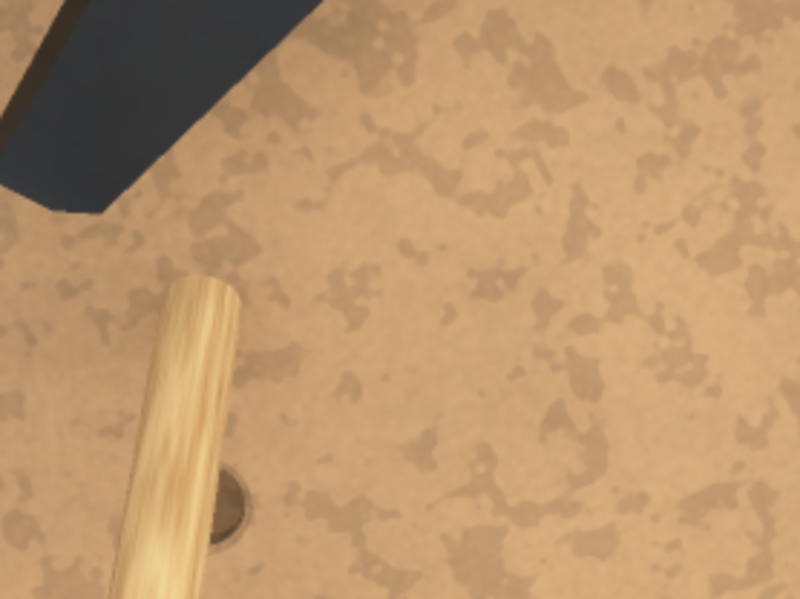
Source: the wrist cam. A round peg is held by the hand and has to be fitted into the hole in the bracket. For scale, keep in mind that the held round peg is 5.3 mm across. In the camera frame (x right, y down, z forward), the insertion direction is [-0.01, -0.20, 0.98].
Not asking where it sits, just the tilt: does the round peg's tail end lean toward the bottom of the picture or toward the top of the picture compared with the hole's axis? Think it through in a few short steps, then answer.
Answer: Tip at (201, 305)
20 mm back along its center line: (166, 528)
If it were straight, that would be at (177, 361)
The difference has a component of 178.0 px toward the bottom of the picture
At about 16.72 px/mm, that's 178.0 / 16.72 = 10.6 mm
Its tail end leans asin(10.6 / 20) = 32° that way, so its tip points toward the top of the picture
Answer: down
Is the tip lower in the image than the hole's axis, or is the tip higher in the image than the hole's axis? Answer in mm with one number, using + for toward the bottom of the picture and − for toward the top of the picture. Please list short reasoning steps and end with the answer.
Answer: Tip at (201, 305), hole at (202, 506)
Gap along the axis ≈ 1.6 mm
Pushed straight in, it lands at (203, 302)
Its miss has a component of 204.6 px toward the top of the picture
Scale that way ≈ 14.68 px/mm
Offset = 204.6 / 14.68 = 13.9 mm
Answer: -13.9
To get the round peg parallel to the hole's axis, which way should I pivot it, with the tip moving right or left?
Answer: left
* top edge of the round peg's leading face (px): (198, 275)
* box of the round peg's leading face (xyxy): [161, 275, 241, 336]
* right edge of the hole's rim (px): (244, 506)
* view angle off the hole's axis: 15 deg
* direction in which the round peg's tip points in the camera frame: [0.05, -0.69, 0.72]
